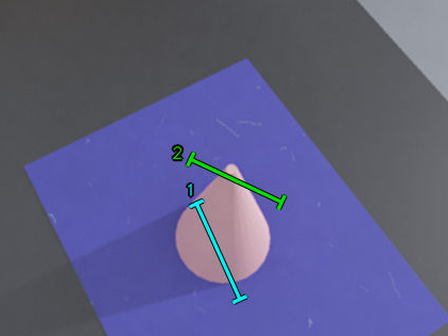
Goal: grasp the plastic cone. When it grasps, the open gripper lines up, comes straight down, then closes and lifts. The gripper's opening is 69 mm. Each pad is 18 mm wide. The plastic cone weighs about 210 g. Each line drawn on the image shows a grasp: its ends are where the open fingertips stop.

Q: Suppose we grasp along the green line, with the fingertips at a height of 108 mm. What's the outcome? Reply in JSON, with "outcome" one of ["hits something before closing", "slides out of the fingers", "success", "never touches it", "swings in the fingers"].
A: {"outcome": "success"}
